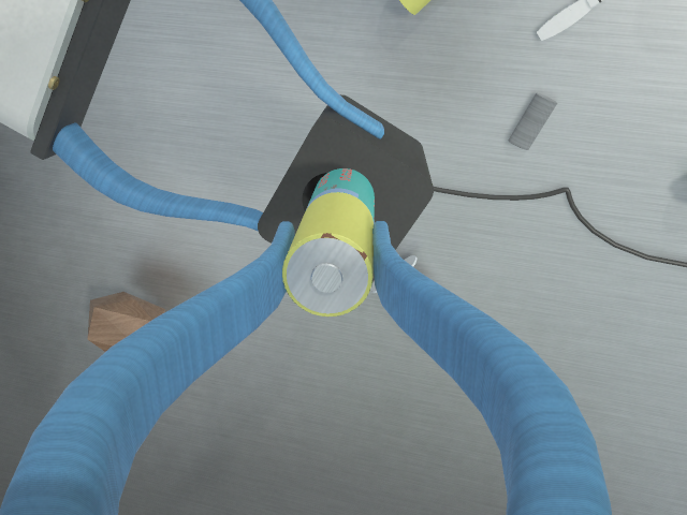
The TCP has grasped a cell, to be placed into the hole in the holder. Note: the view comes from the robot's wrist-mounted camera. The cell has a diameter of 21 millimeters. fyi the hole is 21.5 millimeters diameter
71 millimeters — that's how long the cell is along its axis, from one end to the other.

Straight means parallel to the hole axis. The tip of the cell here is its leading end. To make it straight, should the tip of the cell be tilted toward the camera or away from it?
The tip should be tilted 2° toward the camera.
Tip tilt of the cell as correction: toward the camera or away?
As correction, the tip should be tilted 2° toward the camera.
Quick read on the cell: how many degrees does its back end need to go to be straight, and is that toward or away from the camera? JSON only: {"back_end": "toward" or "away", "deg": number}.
{"back_end": "away", "deg": 2}
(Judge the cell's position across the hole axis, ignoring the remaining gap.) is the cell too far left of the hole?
no
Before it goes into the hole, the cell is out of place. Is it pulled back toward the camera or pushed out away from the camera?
Pulled back
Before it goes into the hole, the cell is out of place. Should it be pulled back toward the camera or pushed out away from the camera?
Pushed out
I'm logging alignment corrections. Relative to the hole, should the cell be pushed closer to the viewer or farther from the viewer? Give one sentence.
It should be pushed farther from the viewer.
